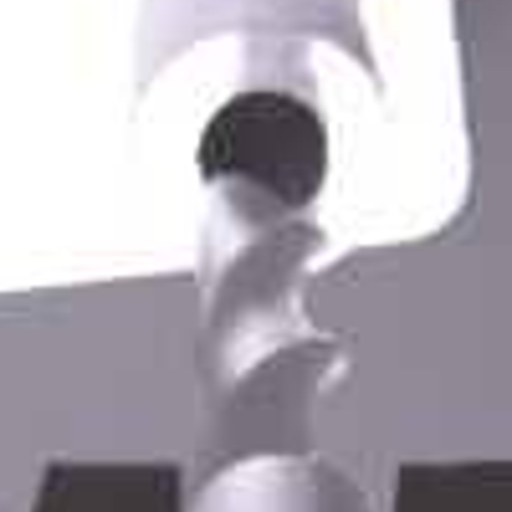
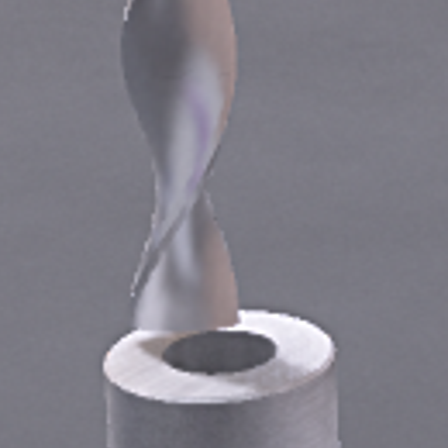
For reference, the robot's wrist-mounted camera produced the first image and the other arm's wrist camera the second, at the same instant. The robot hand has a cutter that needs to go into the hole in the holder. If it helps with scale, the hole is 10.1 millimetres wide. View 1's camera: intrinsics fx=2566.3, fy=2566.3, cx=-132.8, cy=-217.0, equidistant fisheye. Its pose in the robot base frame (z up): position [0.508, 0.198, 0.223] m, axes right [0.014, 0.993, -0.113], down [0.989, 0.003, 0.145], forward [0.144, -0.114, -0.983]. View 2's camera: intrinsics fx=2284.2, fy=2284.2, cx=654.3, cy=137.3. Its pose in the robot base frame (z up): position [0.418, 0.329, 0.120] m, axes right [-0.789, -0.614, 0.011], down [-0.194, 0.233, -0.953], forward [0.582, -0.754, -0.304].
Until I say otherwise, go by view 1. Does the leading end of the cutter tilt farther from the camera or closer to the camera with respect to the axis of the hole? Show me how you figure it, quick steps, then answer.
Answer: Leading end at x=261, y=221
50 mm back along its center line: x=276, y=477
If it were straight, that would be at x=290, y=500
The difference has a component of 24.9 px closer to the camera
At about 16.38 px/mm, that's 24.9 / 16.38 = 1.5 mm
Its back end leans asin(1.5 / 50) = 2° that way, so its leading end points farther from the camera
=> Farther
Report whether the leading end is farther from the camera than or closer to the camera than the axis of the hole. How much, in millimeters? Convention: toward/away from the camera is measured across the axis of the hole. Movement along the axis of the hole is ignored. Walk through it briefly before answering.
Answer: View 1: leading end at x=261, y=221, hole at x=263, y=155
View 2: leading end at x=184, y=323, hole at x=220, y=351
Let g be the gap along the axis, d the offset away from view 1's camera, and s the offset to the right in view 1
s ≈ -0.7 mm
In view 1 it looks 4.8 mm out along the axis: 0.29 g + 0.96 d + 0.01 s = 4.8
In view 2 it looks 2.8 mm out along the axis: 0.92 g + 0.26 d - 0.29 s = 2.8
Solving: g = 1.5 mm, d = 4.5 mm
=> 4.5 mm farther
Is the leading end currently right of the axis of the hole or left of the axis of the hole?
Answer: Left
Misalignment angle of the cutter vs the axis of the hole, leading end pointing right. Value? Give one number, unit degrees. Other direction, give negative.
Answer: 1
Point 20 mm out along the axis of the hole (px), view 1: x=273, y=241
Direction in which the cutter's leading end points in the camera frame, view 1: [0.13, -0.12, 0.98]
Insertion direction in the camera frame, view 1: [0.11, -0.15, 0.98]
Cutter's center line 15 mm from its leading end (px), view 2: x=181, y=164
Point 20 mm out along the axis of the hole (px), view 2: x=209, y=135
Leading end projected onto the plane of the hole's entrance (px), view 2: x=185, y=338
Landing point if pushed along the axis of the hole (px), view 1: x=260, y=215
